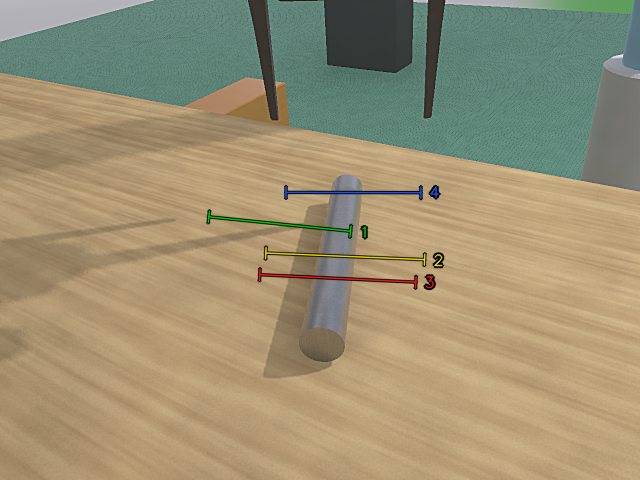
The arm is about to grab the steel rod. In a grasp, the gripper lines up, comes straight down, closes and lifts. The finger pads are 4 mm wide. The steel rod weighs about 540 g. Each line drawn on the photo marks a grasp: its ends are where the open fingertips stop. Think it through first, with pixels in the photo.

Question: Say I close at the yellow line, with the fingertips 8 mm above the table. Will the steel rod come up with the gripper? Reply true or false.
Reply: Open fingertips: (265, 253) and (424, 259)
Way in: clear.
The fingers overlap it by 15 mm from their tips.
Width at the pads: 23 mm
Once gripped, the pads press on it head-on.
Weight: about 540 g
Center of mass: (337, 251), 1 mm horizontally from the middle of where it's gripped
The pads can hold that.
Answer: true
